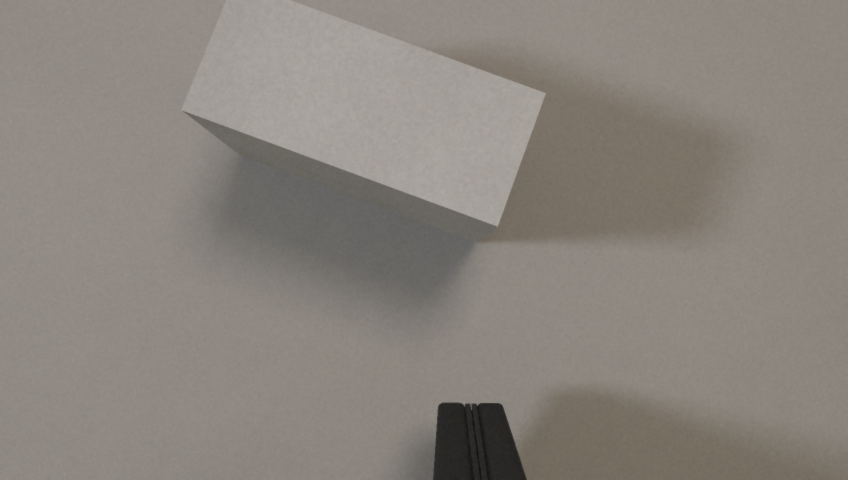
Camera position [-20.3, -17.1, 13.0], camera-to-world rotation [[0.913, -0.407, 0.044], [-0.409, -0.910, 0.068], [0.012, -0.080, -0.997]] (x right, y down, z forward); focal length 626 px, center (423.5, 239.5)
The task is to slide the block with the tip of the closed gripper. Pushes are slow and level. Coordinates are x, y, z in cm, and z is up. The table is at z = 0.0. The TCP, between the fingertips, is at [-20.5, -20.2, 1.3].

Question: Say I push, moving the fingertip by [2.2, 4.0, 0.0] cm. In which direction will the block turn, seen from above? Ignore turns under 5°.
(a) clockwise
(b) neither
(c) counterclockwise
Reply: c
